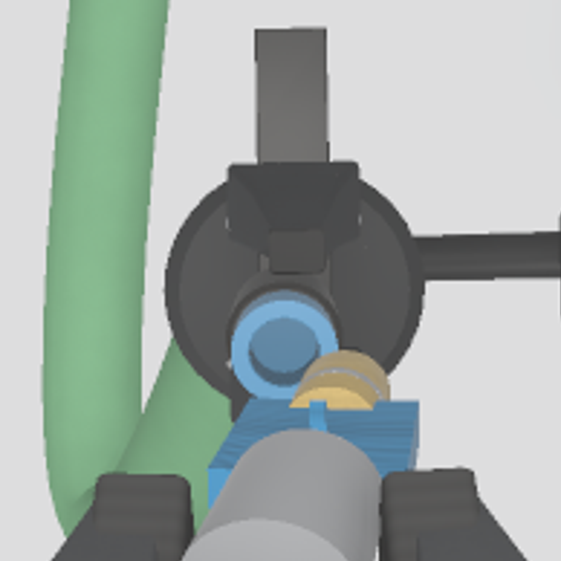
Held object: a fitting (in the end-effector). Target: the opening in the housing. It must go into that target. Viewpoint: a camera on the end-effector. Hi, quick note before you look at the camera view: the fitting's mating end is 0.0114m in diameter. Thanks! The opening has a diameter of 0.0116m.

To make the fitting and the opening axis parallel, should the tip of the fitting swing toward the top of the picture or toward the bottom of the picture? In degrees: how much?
7 degrees down
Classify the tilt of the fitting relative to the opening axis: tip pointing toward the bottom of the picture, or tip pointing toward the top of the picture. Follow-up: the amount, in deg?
7 degrees up
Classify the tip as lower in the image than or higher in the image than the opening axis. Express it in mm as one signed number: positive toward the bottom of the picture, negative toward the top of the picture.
-2.7
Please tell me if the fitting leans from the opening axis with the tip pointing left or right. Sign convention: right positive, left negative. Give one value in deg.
10
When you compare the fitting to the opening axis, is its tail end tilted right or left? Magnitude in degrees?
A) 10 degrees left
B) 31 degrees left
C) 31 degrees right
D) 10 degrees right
A
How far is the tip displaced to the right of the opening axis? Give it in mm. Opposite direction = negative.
7.6
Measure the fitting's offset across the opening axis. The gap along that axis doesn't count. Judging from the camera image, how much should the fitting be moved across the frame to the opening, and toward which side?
7.6 mm toward the left
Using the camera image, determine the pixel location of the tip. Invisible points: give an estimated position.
(346, 390)
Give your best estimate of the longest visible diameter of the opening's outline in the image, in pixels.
71
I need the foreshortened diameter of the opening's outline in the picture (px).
67
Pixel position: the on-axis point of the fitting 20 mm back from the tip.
(325, 448)
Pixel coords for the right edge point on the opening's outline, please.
(319, 352)
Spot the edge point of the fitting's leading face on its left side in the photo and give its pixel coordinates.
(303, 389)
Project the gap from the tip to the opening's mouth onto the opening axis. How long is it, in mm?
Can't tell exactly when looking along the axis: about 36 to 56 mm. A look from the side would settle it.
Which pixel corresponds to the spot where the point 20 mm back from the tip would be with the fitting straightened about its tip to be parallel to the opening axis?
(356, 428)
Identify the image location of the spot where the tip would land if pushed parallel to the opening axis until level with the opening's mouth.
(331, 336)
